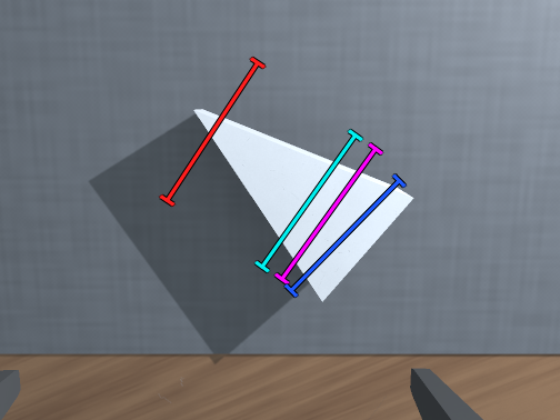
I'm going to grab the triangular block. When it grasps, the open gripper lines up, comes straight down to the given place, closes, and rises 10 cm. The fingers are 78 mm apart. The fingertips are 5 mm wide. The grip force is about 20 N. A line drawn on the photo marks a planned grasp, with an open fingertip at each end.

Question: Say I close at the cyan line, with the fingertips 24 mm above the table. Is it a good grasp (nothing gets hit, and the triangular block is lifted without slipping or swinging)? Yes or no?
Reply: Yes
